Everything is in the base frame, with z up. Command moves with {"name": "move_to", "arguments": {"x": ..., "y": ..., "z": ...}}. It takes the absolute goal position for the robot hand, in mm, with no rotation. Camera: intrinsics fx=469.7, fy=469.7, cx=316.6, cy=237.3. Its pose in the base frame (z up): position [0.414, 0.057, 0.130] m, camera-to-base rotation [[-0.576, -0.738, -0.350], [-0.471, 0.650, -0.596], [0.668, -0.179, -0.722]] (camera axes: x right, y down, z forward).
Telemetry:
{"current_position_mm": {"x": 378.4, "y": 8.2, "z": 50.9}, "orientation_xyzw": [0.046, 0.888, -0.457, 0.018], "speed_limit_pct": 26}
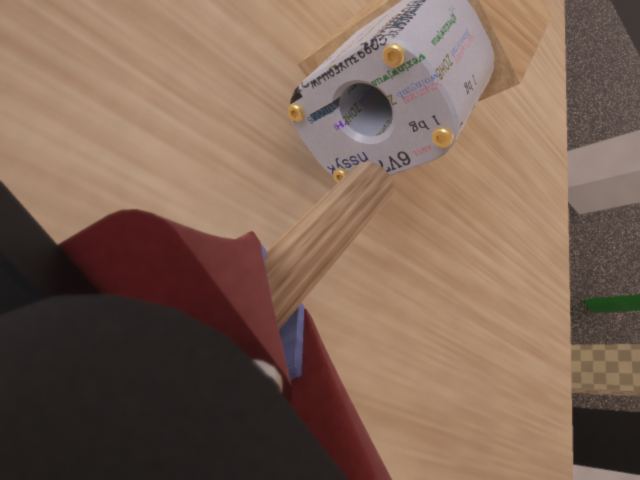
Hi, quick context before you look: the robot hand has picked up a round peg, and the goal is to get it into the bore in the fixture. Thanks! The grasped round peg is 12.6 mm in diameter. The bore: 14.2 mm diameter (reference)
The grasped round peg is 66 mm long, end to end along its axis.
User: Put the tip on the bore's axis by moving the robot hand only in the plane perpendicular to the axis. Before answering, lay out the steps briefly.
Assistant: Now at {"x": 378.4, "y": 8.2, "z": 50.9}
Move by {"x": 17.7, "y": 0.0, "z": 9.4}
x: 378.4 + 17.7 = 396.1
y: 8.2 + 0.0 = 8.2
z: 50.9 + 9.4 = 60.3
Final answer: {"name": "move_to", "arguments": {"x": 396.1, "y": 8.2, "z": 60.3}}
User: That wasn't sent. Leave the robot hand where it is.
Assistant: {"name": "move_to", "arguments": {"x": 378.4, "y": 8.2, "z": 50.9}}
